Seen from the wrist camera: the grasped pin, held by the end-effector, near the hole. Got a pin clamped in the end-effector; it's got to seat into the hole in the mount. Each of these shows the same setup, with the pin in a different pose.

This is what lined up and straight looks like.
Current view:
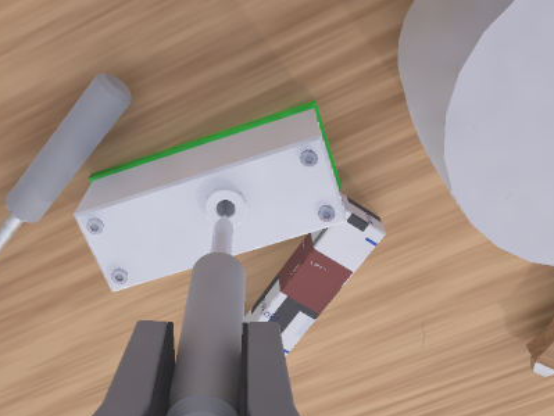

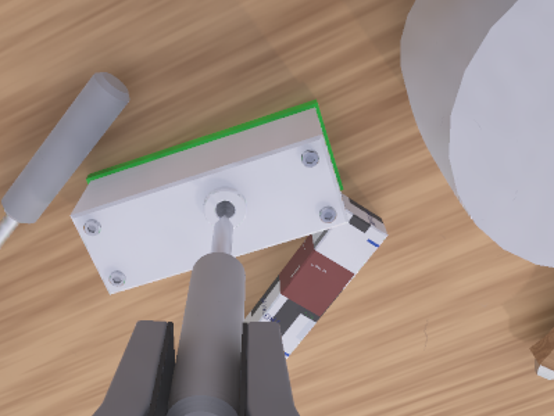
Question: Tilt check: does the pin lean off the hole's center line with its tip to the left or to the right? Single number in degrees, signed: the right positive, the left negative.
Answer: 0

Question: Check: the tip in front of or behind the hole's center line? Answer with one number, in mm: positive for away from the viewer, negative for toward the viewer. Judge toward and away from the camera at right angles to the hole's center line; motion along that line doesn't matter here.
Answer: 1

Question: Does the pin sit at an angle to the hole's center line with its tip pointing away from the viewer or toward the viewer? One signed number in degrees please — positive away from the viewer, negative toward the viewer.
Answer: 0

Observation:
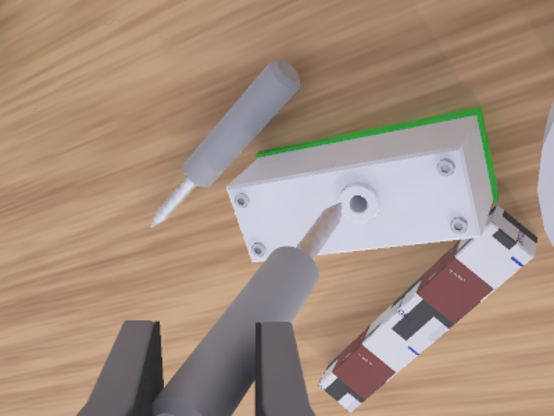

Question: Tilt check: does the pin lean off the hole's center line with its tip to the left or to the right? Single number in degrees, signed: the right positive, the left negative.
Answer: 1

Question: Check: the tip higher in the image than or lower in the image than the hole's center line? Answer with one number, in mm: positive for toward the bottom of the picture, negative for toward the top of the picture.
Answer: -9

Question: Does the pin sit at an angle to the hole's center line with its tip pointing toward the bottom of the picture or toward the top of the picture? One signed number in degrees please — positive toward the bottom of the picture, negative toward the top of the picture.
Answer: -3

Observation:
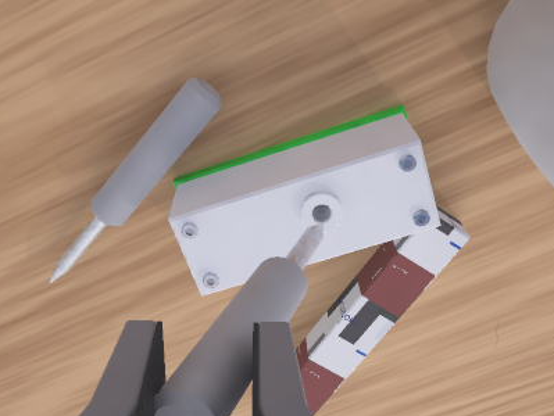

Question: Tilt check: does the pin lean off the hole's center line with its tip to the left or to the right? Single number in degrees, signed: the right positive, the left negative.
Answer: 20

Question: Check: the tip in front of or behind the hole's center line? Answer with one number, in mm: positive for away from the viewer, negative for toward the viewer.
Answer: -1

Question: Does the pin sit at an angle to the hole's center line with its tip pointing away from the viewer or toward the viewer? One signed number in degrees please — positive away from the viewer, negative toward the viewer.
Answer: 5

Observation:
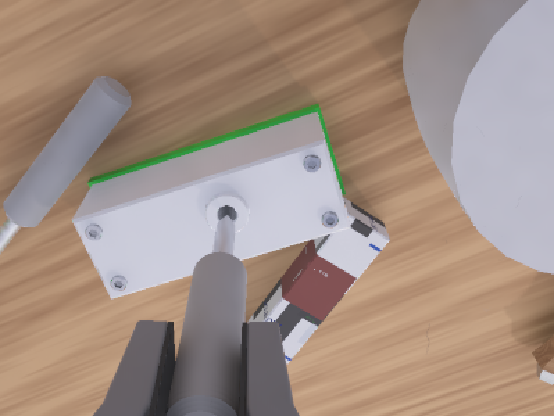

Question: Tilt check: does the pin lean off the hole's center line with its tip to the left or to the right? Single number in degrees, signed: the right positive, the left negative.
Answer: 0

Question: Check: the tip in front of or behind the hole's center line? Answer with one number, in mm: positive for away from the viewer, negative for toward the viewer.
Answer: 0

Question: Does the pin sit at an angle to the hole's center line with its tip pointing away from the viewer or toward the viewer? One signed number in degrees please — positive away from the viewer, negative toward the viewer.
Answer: 0

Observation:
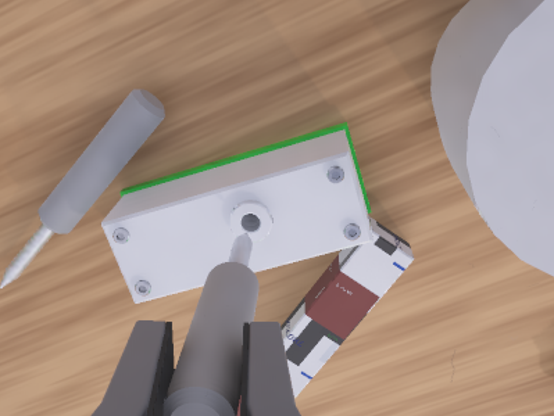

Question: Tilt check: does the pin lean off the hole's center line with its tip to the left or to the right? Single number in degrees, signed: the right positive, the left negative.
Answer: 0

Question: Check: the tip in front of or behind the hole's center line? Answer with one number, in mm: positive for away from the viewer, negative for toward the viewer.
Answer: 2

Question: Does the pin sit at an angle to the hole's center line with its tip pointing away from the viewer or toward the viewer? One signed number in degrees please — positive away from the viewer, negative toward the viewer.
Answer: 0

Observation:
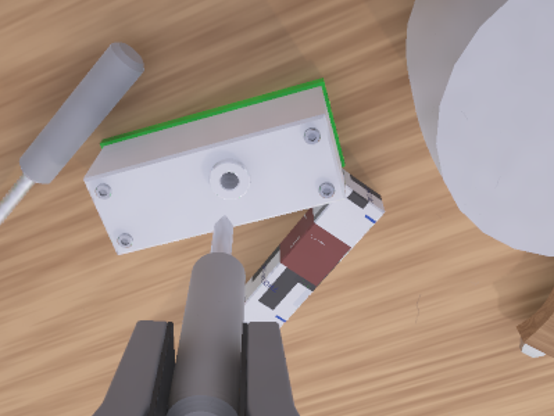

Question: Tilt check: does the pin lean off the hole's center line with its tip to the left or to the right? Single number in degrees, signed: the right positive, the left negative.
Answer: -2

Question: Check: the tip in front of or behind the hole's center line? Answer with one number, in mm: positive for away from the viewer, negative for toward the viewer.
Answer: 4

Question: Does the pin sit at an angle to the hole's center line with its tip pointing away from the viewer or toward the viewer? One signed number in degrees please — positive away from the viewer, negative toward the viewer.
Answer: 3

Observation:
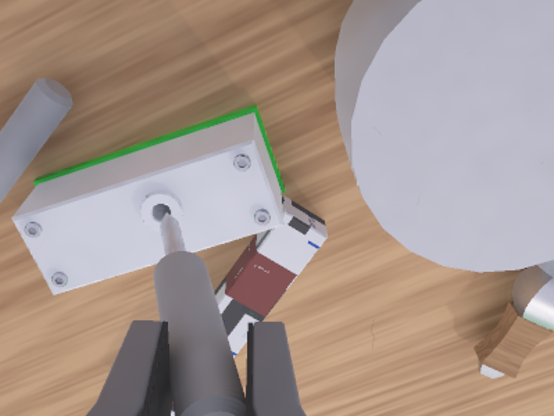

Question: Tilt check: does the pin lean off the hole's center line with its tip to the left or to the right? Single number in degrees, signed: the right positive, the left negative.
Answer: -12

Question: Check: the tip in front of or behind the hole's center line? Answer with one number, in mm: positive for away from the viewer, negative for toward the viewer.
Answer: -4
